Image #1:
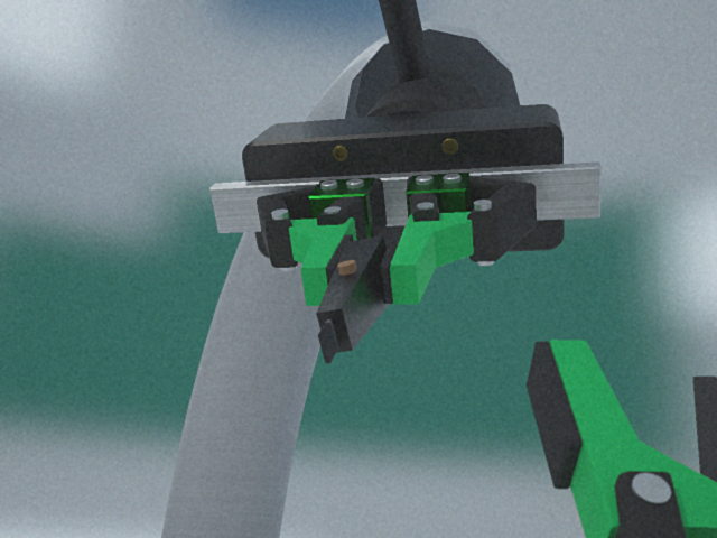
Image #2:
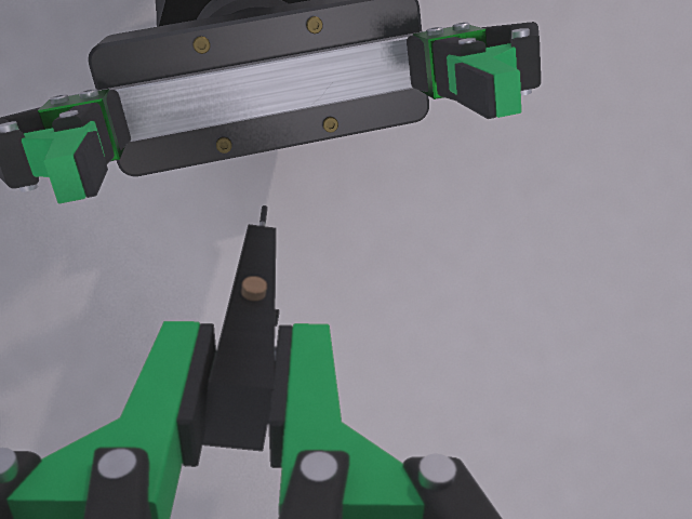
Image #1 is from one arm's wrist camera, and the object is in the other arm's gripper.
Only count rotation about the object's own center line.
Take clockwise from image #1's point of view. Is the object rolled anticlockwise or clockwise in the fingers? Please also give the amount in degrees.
anticlockwise, 9°
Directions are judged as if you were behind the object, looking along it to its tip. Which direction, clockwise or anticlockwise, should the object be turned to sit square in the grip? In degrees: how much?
anticlockwise, 9°
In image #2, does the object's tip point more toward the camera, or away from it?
away
